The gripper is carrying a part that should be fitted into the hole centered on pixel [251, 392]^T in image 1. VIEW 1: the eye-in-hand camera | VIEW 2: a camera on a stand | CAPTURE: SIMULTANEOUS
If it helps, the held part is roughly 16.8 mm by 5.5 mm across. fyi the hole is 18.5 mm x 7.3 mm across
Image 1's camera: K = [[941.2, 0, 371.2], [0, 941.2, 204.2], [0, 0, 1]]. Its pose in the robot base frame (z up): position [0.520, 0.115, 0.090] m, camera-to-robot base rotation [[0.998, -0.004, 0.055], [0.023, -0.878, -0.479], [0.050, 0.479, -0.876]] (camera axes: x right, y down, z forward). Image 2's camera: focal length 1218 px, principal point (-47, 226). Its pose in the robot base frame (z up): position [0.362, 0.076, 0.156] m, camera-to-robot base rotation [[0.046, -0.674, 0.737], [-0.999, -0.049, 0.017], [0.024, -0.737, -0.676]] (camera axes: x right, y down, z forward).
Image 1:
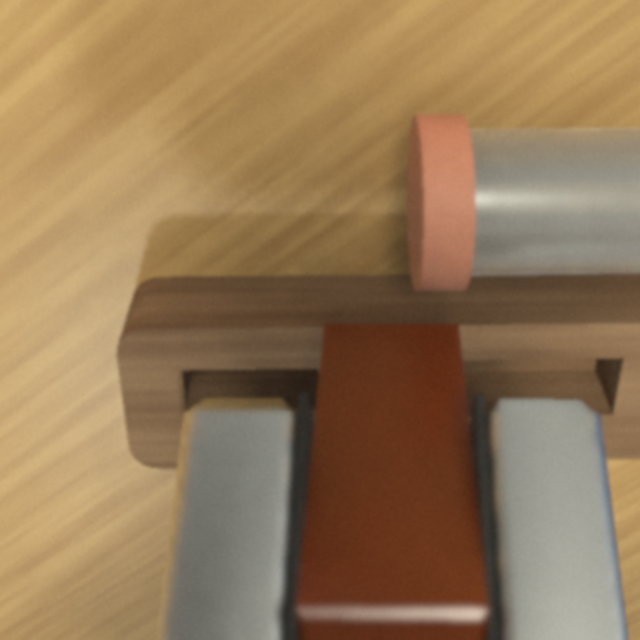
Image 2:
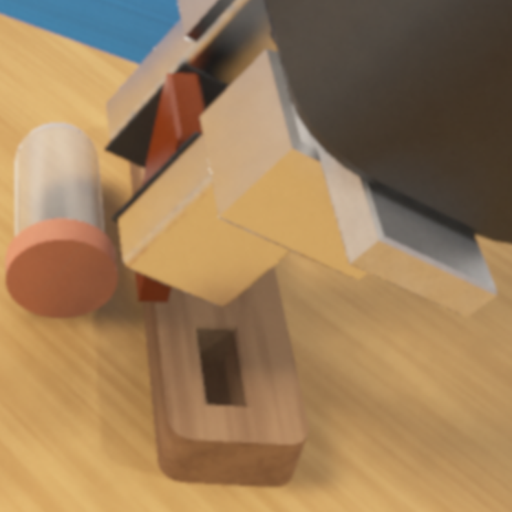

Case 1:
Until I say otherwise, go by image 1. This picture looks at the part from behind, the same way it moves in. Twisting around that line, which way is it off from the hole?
Counterclockwise.
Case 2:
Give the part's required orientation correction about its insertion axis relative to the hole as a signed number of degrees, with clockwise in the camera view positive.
2.0°
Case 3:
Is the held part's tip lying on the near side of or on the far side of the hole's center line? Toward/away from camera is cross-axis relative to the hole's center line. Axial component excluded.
near side
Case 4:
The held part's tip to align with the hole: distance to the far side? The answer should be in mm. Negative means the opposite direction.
12.6
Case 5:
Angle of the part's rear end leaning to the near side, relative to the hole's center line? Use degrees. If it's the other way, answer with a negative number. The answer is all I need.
-1.5
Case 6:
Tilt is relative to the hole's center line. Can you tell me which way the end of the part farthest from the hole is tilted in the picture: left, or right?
Left
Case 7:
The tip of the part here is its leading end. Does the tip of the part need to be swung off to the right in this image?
No.
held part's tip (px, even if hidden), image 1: (391, 338)
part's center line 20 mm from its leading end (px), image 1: (391, 453)
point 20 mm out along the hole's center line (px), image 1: (241, 503)
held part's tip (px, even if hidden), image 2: (148, 270)
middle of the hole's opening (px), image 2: (221, 364)
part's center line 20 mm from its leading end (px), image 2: (166, 196)
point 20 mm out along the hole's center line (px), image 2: (241, 287)
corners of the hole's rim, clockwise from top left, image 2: (195, 325), (234, 327), (247, 405), (206, 402)
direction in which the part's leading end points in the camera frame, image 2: [-0.05, 0.69, 0.72]
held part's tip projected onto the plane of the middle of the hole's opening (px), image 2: (144, 288)
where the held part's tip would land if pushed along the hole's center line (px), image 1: (388, 315)
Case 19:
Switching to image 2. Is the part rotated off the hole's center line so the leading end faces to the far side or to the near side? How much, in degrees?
3.4° to the far side
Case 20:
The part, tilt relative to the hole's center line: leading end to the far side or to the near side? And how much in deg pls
3.4° to the far side
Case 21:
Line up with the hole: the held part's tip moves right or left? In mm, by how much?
16.7 mm right
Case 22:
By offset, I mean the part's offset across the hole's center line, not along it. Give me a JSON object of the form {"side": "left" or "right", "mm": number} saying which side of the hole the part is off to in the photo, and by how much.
{"side": "left", "mm": 16.7}
